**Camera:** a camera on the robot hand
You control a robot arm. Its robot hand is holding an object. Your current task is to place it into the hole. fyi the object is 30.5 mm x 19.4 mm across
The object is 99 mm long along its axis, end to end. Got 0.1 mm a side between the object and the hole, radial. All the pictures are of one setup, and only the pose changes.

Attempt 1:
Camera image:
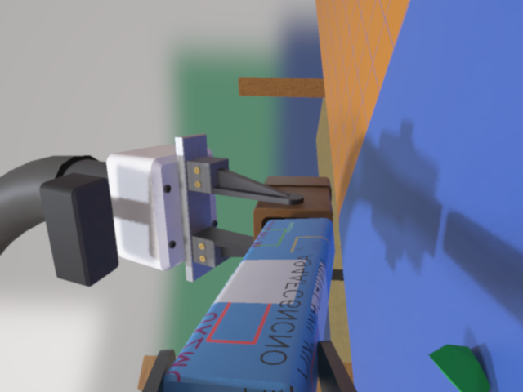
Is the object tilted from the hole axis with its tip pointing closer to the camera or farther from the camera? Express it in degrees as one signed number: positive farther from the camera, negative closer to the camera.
-1
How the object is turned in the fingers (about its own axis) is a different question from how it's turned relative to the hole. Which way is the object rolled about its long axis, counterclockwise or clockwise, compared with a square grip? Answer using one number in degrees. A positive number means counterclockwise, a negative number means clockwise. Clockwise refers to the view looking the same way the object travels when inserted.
6
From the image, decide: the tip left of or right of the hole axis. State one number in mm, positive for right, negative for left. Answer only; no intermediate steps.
3.8
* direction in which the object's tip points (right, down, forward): [0.24, -0.27, 0.93]

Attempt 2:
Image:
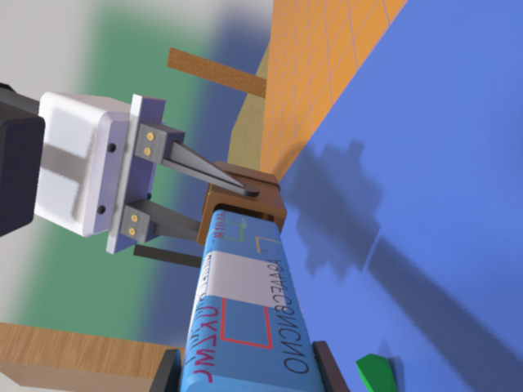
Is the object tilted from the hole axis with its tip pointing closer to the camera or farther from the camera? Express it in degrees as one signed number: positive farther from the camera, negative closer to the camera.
0
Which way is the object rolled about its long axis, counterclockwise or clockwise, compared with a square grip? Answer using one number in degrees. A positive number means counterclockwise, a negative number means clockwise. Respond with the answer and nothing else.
-17
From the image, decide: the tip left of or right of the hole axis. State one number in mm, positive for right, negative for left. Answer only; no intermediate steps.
0.0
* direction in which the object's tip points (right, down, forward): [-0.07, -0.29, 0.96]

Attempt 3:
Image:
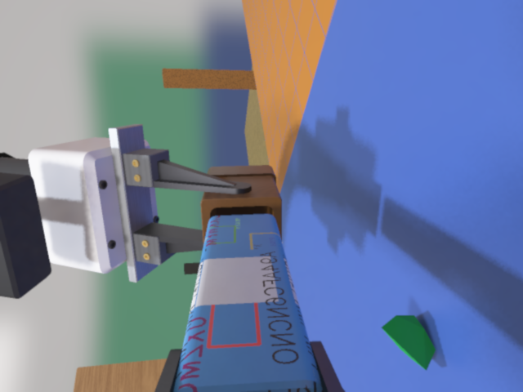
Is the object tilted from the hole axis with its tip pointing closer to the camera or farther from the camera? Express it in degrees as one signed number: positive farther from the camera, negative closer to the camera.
0
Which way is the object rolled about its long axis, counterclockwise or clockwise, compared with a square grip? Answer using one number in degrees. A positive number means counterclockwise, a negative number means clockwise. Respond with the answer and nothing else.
0
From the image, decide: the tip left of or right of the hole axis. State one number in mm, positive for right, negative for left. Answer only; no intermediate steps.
0.0
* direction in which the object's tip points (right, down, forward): [-0.06, -0.29, 0.95]

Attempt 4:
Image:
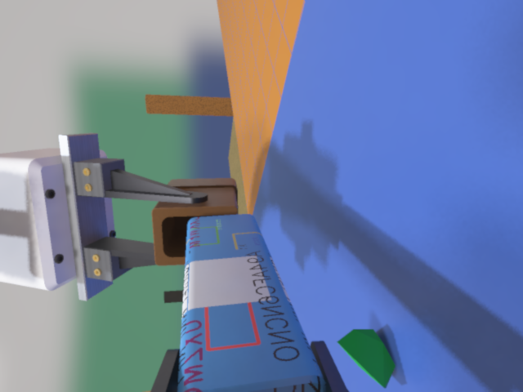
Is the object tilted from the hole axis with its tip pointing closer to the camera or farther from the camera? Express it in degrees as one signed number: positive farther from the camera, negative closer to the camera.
-4
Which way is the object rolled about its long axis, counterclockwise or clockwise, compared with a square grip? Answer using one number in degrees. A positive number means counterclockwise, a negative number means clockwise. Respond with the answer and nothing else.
0
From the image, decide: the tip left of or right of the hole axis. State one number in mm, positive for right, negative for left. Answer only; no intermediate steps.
11.8
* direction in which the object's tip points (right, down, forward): [-0.17, -0.29, 0.94]

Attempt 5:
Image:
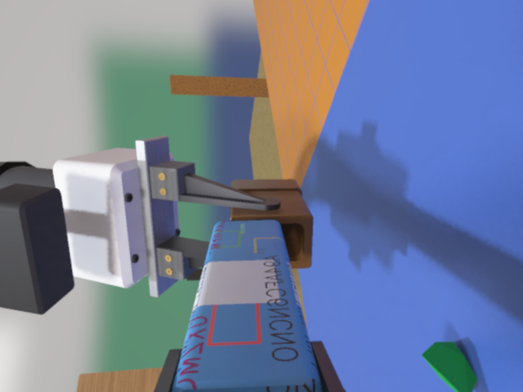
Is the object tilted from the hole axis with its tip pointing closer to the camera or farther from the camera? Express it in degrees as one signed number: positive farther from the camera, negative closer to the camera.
1
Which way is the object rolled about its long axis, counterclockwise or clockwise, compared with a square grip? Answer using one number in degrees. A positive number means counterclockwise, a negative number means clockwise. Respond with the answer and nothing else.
0
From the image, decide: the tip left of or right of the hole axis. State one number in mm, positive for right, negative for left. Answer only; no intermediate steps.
-11.1
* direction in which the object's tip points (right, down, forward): [-0.04, -0.26, 0.97]

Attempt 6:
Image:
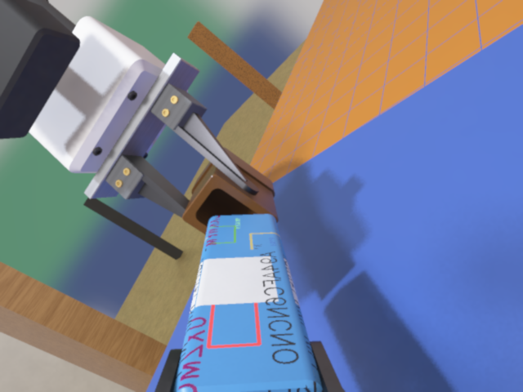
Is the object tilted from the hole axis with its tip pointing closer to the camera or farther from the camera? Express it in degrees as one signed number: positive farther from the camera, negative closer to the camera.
0
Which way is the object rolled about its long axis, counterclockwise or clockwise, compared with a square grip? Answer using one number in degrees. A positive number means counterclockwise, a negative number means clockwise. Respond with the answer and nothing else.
0
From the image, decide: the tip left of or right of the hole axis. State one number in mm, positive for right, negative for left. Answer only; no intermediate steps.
6.1
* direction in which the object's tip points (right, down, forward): [-0.06, -0.29, 0.95]

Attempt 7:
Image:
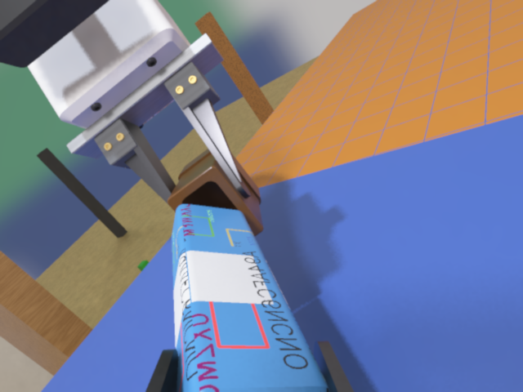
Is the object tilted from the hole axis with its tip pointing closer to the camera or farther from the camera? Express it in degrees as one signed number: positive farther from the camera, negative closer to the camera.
-1
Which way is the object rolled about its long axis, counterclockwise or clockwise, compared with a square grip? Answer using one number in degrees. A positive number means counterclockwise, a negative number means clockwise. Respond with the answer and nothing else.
-14
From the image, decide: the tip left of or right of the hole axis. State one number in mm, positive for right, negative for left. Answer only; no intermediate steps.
-2.8
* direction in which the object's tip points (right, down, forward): [-0.24, -0.34, 0.91]

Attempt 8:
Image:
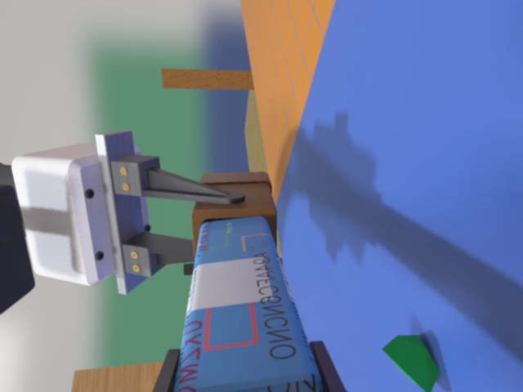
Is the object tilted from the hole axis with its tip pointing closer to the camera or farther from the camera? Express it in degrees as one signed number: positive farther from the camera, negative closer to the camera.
1
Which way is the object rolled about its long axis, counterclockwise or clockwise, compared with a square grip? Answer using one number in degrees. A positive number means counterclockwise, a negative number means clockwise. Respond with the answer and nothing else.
4
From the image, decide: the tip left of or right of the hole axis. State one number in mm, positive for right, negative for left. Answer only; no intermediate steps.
0.1
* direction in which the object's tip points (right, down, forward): [-0.10, -0.27, 0.96]
